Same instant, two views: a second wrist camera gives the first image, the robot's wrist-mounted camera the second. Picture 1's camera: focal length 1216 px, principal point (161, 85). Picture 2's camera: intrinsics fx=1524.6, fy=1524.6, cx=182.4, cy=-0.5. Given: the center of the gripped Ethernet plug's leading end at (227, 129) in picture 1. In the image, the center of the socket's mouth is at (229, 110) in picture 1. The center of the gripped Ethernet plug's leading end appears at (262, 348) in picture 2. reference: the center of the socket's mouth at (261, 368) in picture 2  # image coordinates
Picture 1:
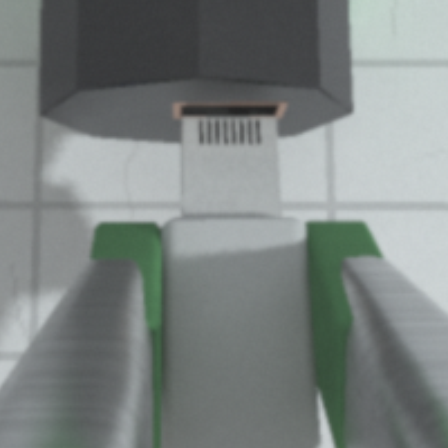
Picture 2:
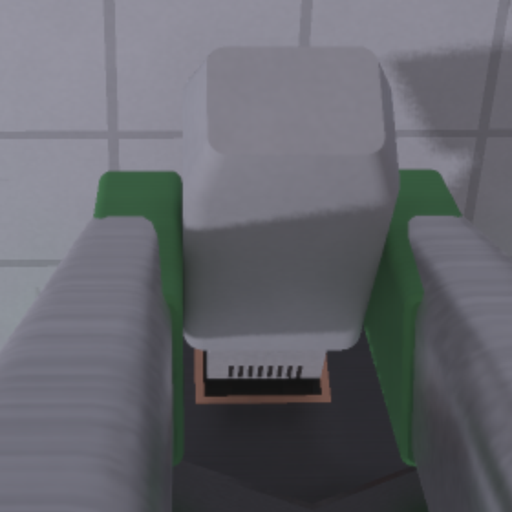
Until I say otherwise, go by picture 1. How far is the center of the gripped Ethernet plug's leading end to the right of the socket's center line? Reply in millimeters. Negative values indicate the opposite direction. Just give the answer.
-0.2
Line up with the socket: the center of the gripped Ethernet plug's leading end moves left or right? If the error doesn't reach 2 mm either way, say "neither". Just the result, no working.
neither
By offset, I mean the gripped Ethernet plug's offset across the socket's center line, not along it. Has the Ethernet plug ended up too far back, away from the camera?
Yes
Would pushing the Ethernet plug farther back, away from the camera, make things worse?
Yes
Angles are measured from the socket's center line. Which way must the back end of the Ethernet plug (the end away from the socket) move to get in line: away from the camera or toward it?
Away from the camera
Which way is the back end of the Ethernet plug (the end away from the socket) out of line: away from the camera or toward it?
Toward it
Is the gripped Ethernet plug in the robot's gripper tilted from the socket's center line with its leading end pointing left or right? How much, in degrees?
left, 1°
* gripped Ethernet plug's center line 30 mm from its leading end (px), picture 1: (236, 359)
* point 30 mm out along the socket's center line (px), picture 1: (233, 355)
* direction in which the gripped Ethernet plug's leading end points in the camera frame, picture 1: [0.00, -0.84, 0.55]
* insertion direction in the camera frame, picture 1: [0.00, -0.97, 0.23]
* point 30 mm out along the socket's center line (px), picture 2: (269, 159)
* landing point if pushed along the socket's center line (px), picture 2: (262, 362)
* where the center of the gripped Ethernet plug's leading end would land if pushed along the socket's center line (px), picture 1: (227, 111)
